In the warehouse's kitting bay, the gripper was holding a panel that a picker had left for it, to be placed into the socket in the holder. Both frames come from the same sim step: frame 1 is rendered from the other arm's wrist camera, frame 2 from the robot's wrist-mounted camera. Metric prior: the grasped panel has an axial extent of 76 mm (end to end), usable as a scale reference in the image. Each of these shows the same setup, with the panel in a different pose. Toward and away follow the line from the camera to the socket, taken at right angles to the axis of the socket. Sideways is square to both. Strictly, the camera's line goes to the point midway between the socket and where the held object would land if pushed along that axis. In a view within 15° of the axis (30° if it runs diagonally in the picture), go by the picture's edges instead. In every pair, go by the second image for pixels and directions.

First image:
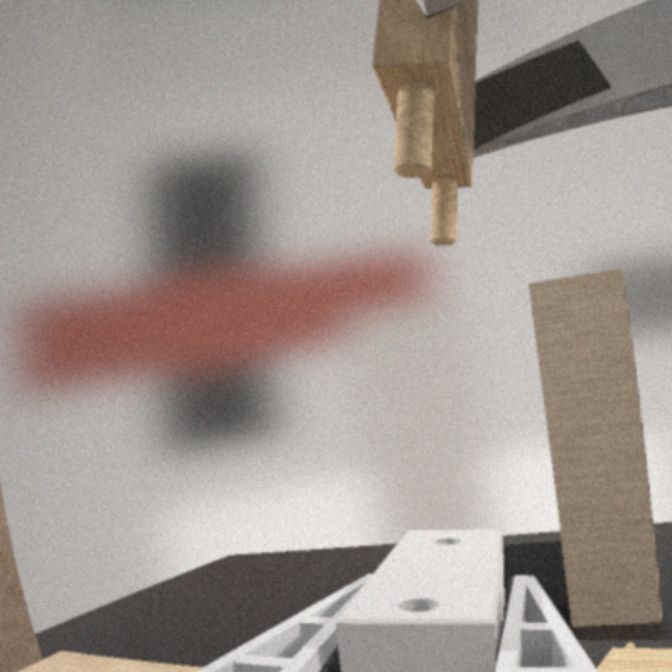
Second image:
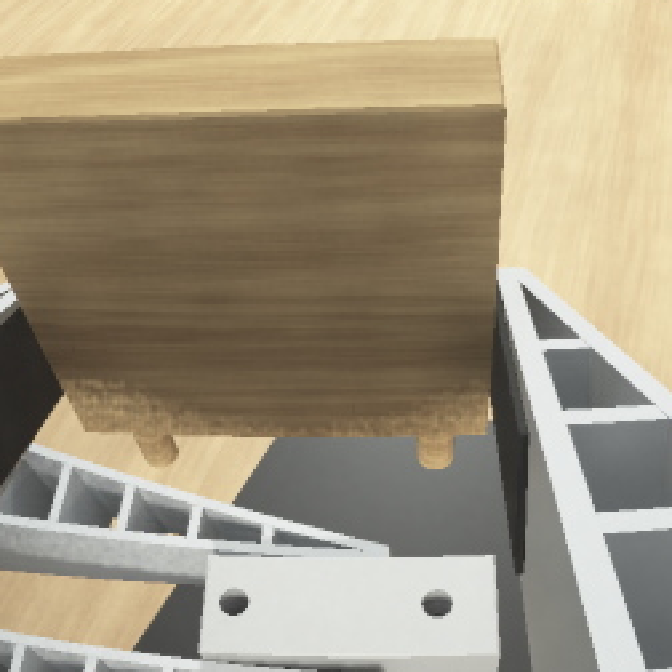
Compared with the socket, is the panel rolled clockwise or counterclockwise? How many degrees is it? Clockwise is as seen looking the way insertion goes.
0.0°

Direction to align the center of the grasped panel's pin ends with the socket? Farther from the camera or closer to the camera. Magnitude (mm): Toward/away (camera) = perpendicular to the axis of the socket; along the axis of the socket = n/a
0.0 mm

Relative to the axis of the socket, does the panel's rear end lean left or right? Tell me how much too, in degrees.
0.0°

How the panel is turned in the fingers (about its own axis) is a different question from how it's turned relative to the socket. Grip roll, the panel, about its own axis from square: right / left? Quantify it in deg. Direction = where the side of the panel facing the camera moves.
0.0°

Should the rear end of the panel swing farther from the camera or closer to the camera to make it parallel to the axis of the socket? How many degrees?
0.0°
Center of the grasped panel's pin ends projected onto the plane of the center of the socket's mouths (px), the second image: [334, 604]
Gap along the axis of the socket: 66.2 mm

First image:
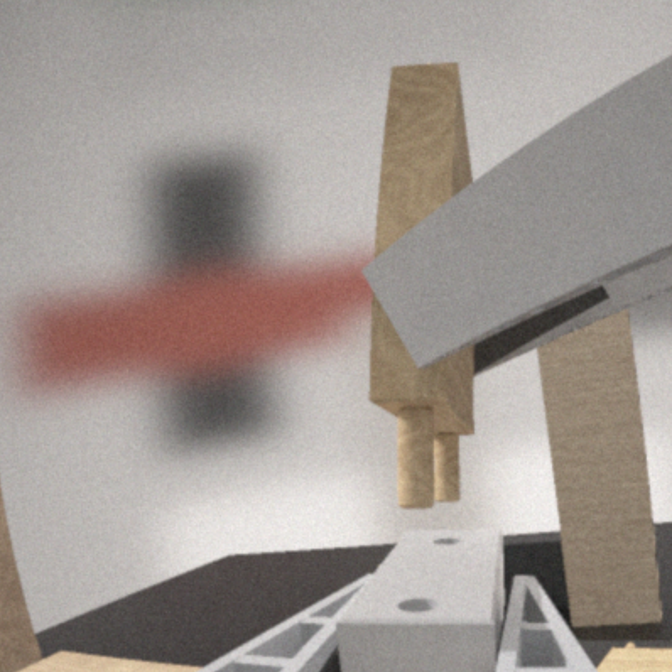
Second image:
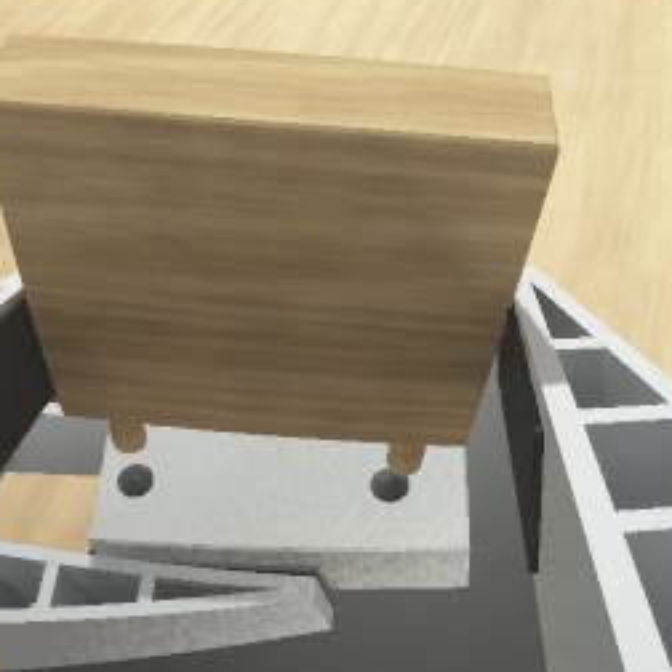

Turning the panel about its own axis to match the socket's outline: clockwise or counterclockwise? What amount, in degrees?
0.0°

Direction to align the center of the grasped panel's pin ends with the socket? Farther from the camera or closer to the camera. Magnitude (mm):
Farther, 1.0 mm

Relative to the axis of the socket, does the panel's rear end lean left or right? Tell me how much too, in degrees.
Right, 7.6°

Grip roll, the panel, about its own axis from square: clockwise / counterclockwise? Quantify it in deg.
0.0°
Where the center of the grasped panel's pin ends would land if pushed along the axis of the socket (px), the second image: [276, 485]
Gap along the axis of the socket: 11.5 mm
